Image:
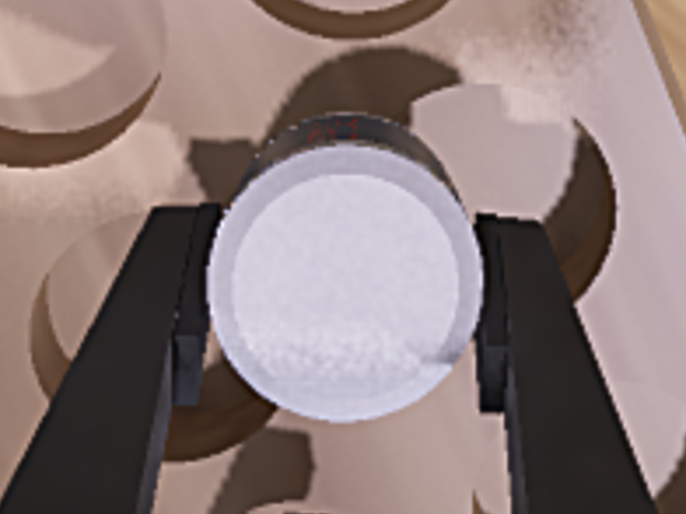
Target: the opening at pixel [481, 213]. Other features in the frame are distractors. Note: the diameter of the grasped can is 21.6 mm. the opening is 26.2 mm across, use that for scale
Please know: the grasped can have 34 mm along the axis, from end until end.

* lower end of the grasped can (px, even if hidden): (346, 224)
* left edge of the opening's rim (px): (345, 220)
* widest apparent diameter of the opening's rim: 272 px
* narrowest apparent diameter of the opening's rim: 255 px
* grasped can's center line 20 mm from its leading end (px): (345, 257)
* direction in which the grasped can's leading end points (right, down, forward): [-0.07, 0.03, 1.00]
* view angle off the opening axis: 21 degrees
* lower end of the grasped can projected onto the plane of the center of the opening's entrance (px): (346, 216)

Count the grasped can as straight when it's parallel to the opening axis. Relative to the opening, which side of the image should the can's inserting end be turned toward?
Right

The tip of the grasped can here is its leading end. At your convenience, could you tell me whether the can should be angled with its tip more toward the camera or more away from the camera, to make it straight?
Toward
